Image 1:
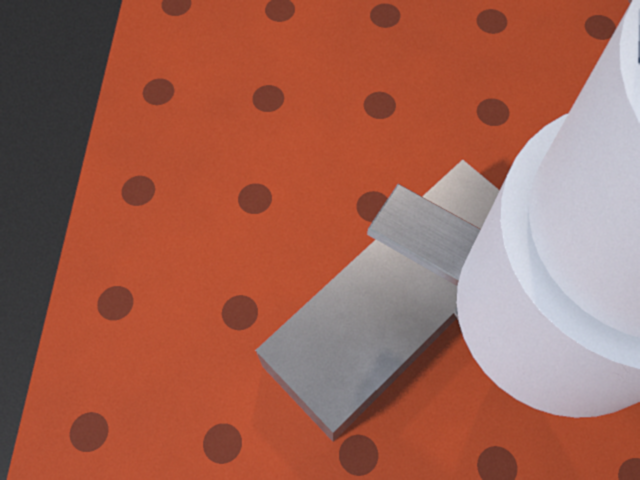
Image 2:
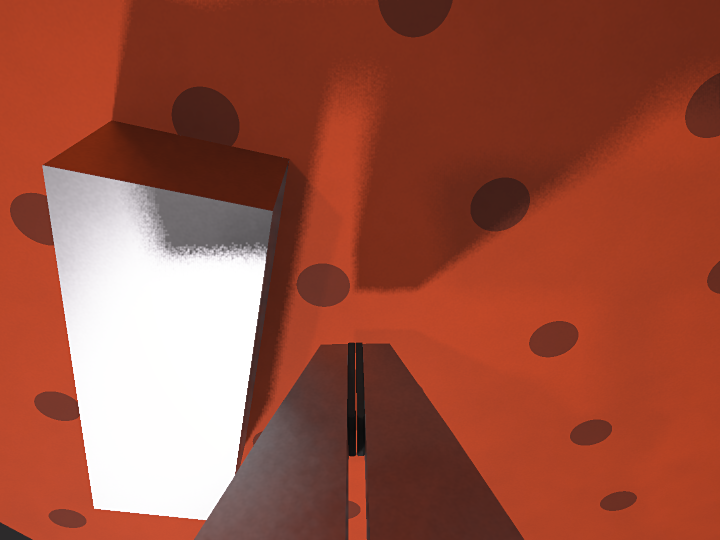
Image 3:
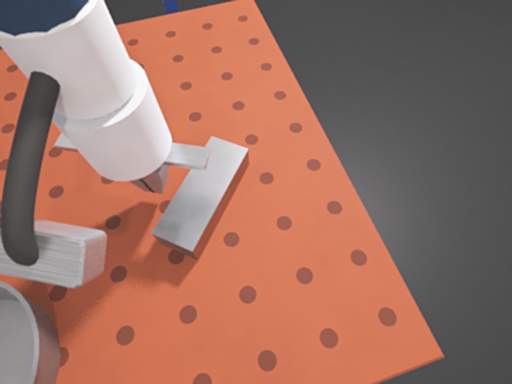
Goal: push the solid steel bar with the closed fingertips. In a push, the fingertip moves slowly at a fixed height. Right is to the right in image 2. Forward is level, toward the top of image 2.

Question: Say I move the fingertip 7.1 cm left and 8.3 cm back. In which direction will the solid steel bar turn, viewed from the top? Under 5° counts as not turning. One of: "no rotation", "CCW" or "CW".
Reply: CW
